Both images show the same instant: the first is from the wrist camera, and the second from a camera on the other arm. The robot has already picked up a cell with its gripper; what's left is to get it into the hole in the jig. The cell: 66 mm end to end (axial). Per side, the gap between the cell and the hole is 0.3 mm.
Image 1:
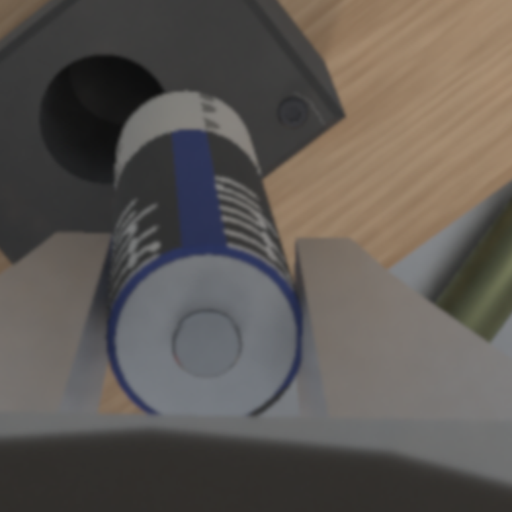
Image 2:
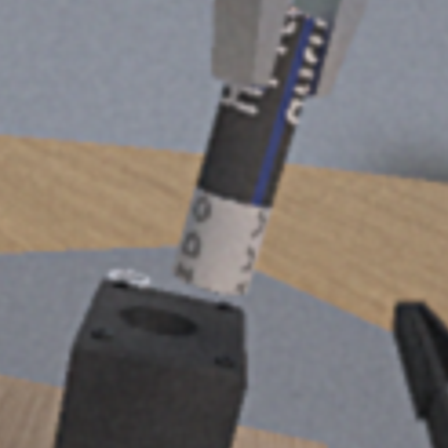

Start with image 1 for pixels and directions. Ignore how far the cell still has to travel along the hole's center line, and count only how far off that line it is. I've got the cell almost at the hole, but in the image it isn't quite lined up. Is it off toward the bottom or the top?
bottom
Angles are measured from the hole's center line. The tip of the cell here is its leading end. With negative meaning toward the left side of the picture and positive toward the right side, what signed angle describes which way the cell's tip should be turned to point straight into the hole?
+3°
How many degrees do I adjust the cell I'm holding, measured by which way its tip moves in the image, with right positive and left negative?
3°
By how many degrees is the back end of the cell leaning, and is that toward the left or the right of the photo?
3°, toward the right.
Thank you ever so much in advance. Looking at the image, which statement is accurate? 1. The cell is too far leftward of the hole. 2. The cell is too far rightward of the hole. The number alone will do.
2
